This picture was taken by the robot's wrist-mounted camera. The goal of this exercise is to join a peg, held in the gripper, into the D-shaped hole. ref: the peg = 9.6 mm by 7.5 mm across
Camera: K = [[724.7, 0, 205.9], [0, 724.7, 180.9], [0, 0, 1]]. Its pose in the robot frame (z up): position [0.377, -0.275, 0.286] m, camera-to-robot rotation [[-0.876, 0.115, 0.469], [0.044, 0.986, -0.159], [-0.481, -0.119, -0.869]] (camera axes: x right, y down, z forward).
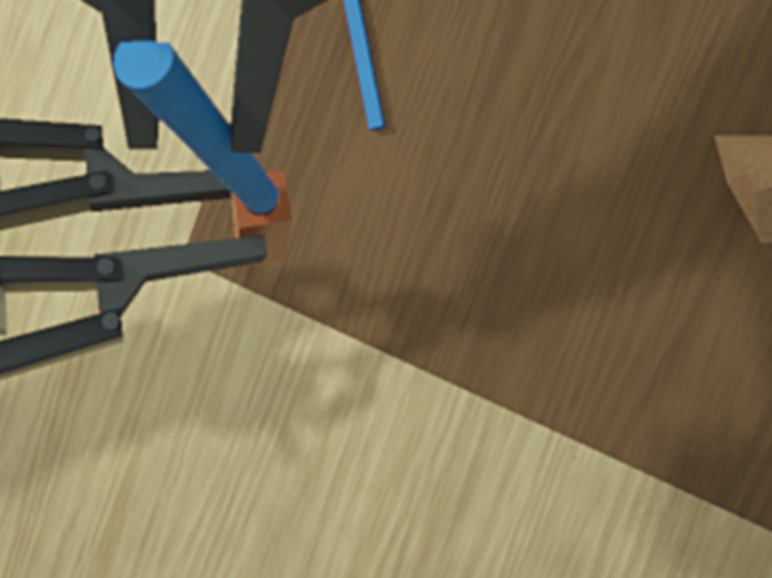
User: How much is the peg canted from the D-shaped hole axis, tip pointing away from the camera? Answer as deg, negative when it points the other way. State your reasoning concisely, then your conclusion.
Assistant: Tip at [260, 195]
50 mm back along its center line: [209, 136]
If it were straight, that would be at [265, 116]
The difference has a component of 20.5 px nearer to the camera
At about 4.57 px/mm, that's 20.5 / 4.57 = 4.5 mm
Its rear end leans asin(4.5 / 50) = 5° that way, so its tip points further from the camera
Answer: 5

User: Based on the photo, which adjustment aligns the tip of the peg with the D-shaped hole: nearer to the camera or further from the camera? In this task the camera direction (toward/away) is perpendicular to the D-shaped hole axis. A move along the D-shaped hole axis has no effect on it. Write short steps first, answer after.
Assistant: Tip at [260, 195], D-shaped hole at [261, 198]
Gap along the axis ≈ 9.7 mm
Pushed straight in, it lands at [260, 206]
Its miss has a component of 8.3 px nearer to the camera
Scale that way ≈ 3.42 px/mm
Offset = 8.3 / 3.42 = 2.4 mm
Answer: Further

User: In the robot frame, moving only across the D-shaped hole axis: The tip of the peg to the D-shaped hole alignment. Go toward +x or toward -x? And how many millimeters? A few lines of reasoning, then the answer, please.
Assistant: Move to the right ≈ 0.1 mm, along [-0.90, 0.11, -0.42]
Move further from the camera ≈ 2.4 mm, along [-0.02, -0.98, -0.22]
x: 0.1 × -0.9 + 2.4 × -0.02 = -0.1 mm
Answer: 0.1 mm -x

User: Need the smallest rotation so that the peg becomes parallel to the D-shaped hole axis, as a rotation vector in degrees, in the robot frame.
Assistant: [4, -13, -1]

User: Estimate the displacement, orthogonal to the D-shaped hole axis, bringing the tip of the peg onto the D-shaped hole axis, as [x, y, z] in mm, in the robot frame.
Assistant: [-0.2, -2.4, -0.6]

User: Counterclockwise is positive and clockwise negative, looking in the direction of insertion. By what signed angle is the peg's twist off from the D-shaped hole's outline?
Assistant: -15°

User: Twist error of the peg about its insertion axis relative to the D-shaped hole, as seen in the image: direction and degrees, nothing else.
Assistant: clockwise 15°

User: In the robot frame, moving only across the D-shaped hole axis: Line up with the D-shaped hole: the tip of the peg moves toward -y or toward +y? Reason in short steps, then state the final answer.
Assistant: Move to the right ≈ 0.1 mm, along [-0.90, 0.11, -0.42]
Move further from the camera ≈ 2.4 mm, along [-0.02, -0.98, -0.22]
y: 0.1 × 0.11 + 2.4 × -0.98 = -2.3 mm
Answer: -y

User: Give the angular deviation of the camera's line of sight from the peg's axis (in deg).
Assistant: 18
